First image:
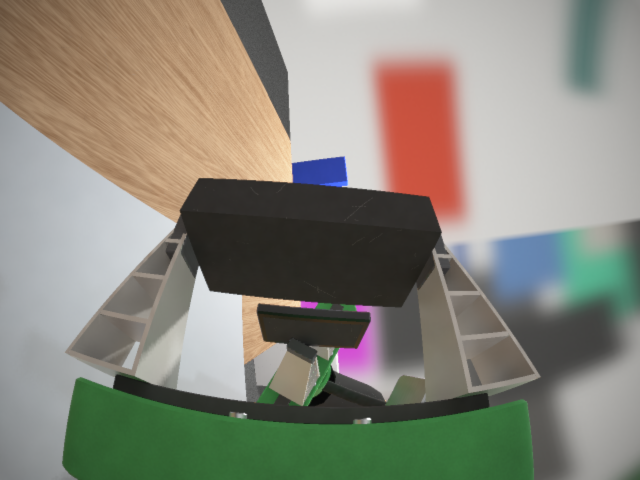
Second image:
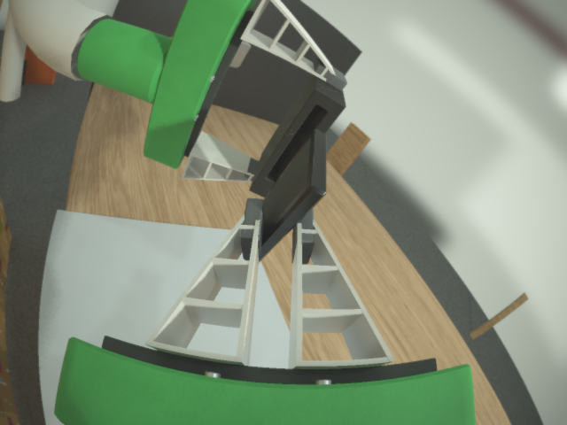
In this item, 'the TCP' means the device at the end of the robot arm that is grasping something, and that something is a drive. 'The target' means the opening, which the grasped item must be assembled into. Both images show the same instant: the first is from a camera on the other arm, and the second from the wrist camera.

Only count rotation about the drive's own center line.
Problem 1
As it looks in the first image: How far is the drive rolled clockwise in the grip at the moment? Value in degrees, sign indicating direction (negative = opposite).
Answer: -24.8
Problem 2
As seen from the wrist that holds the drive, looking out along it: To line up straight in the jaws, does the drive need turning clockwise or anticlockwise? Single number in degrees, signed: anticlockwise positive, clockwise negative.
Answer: 24.8
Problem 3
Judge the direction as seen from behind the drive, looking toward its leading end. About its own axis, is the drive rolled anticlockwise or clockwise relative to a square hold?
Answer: clockwise
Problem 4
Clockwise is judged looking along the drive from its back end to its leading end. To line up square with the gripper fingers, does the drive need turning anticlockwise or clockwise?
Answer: anticlockwise
